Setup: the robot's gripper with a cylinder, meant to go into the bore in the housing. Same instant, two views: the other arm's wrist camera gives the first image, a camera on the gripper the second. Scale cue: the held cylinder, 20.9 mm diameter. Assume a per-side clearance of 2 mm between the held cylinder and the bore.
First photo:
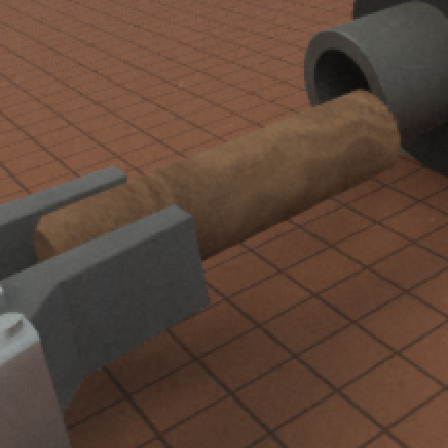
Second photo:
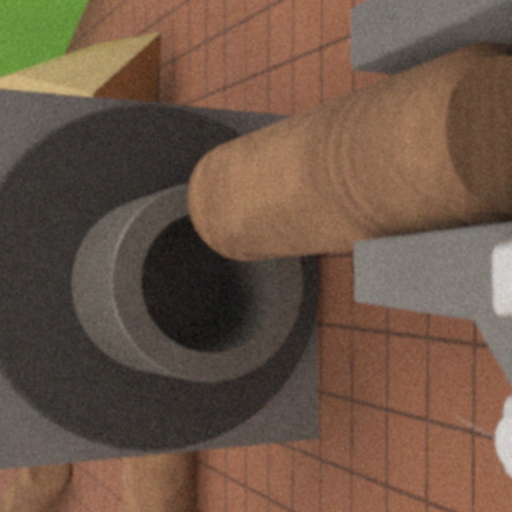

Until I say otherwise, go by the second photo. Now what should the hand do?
Shift the cylinder 12.9 mm down in the image and 7.5 mm towards the camera. Then guide it straight in.
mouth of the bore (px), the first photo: (343, 95)
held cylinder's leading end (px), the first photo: (376, 128)
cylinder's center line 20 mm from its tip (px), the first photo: (311, 157)
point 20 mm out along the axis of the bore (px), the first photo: (278, 121)
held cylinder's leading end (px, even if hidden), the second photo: (242, 202)
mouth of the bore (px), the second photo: (212, 281)
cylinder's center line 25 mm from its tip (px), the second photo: (301, 187)
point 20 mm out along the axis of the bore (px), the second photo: (255, 279)
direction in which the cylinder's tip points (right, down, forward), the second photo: [-0.53, 0.00, 0.85]
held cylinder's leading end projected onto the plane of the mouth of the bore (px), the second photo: (239, 202)
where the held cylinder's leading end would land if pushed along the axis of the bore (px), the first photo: (381, 126)
